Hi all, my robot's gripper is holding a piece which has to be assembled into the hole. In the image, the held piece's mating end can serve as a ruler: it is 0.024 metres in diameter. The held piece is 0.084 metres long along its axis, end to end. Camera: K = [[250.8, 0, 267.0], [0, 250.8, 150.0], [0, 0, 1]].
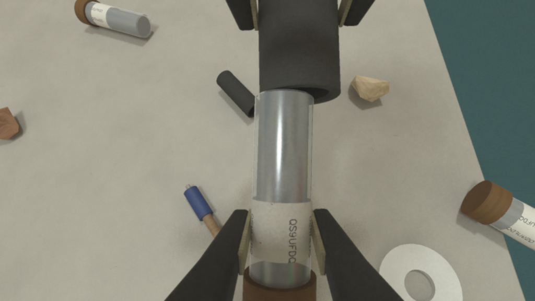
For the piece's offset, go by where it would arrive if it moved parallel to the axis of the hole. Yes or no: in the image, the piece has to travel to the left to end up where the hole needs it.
No
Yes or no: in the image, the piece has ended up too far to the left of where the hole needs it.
Yes
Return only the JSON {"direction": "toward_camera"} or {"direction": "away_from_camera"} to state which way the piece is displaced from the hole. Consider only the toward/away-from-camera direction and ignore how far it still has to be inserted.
{"direction": "toward_camera"}
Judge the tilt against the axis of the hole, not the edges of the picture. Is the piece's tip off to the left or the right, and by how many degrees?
The right, 3°
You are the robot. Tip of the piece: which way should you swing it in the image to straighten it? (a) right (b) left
b
